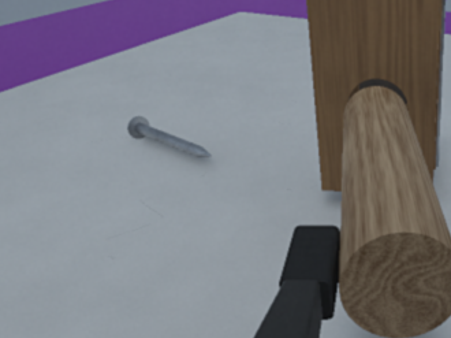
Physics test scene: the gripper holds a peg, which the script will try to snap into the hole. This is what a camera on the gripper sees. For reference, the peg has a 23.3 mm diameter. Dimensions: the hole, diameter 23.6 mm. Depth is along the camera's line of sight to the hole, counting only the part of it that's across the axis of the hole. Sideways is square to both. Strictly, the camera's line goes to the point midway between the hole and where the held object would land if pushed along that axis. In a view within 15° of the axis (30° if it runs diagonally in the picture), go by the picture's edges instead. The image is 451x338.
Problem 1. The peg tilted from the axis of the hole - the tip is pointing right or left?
left

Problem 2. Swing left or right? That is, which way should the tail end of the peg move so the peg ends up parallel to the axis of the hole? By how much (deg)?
8.0 degrees left

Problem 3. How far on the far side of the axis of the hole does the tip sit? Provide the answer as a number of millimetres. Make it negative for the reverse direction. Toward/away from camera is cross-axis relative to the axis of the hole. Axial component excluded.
-2

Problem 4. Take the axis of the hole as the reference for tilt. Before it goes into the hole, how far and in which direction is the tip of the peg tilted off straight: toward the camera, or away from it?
9.4° away from the camera

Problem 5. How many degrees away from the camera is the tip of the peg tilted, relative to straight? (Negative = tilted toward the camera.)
9.4°

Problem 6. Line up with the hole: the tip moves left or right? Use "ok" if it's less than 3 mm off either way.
ok
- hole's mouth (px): (377, 108)
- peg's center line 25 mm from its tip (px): (379, 140)
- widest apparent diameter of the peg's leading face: 64 px
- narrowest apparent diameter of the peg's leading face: 62 px
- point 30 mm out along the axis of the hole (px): (365, 141)
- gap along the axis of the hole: 14 mm
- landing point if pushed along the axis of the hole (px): (381, 103)
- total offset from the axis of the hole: 2 mm
